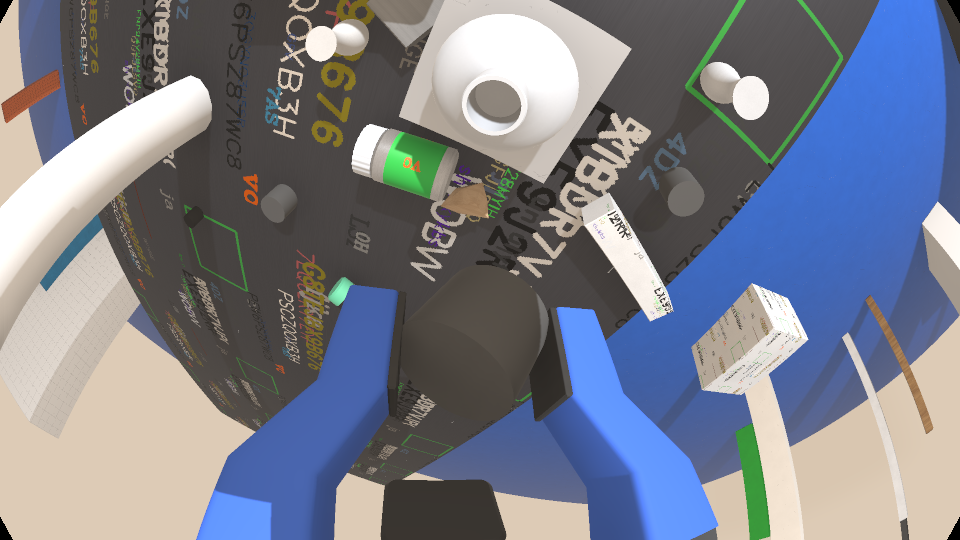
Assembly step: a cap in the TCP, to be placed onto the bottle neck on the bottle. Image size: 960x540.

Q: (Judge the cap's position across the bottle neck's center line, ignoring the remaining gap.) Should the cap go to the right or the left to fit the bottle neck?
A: It should go to the left.
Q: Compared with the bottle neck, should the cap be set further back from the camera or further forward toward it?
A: Further forward
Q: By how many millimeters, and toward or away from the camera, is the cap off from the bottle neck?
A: 31 mm away from the camera.
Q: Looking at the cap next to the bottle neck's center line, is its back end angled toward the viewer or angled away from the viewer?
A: toward
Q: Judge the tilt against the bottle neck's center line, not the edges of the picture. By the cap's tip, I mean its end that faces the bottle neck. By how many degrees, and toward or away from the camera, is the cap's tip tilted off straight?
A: 6.4 degrees, away from the camera.
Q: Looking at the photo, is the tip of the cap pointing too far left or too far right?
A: It's pointing too far right.
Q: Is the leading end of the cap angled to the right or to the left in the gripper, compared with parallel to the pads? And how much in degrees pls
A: right, 31.6 deg
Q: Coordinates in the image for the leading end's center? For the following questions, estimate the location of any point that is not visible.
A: [495, 314]
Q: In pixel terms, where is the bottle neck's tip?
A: [493, 106]
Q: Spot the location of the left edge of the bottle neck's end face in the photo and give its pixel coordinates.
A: [461, 99]
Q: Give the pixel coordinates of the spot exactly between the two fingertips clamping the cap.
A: [473, 321]
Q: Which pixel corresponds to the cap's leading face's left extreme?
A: [447, 290]
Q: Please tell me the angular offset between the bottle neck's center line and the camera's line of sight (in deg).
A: 15.7 deg
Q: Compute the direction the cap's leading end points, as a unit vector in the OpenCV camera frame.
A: [0.45, -0.47, 0.76]
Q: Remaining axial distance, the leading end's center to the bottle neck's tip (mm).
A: 47 mm
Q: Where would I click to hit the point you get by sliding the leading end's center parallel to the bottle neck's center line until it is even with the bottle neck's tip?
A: [512, 204]
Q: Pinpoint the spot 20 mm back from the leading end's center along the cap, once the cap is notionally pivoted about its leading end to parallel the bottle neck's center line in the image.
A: [482, 394]
